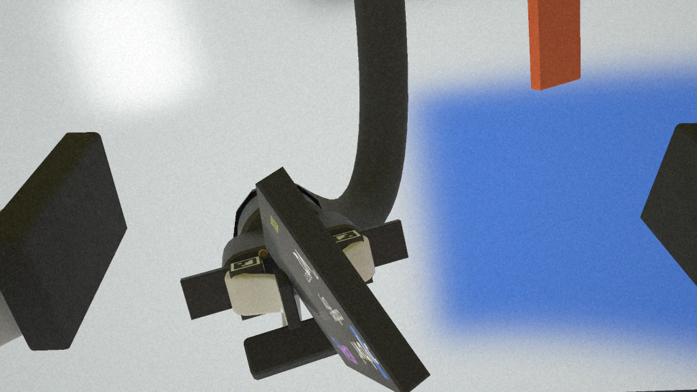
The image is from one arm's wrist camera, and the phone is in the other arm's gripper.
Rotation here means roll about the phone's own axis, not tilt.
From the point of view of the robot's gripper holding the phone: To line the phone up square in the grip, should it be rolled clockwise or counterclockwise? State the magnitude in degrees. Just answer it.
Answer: 19° counterclockwise
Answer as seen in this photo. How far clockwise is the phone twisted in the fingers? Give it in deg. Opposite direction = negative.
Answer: -19
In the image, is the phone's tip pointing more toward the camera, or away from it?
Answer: toward
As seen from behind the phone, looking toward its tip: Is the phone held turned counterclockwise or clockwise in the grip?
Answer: clockwise
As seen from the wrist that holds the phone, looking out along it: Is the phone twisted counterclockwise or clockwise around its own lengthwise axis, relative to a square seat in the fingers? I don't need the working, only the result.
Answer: clockwise
